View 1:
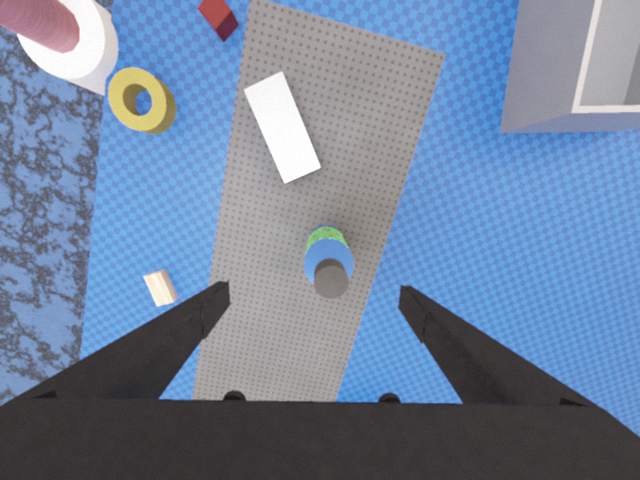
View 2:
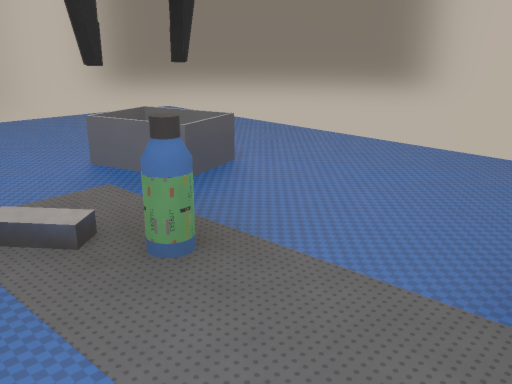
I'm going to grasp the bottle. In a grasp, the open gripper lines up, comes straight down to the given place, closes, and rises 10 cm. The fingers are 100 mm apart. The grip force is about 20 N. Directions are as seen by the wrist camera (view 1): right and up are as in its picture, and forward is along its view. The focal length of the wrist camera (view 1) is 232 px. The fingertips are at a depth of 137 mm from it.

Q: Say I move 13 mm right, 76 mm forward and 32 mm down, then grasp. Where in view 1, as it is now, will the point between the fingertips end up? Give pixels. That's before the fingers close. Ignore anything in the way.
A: (330, 309)

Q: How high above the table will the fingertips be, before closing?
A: 112 mm

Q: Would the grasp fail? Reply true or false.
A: true

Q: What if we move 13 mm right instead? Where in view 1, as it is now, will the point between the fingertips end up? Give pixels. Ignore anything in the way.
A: (336, 294)

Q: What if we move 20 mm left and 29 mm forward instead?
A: (287, 285)
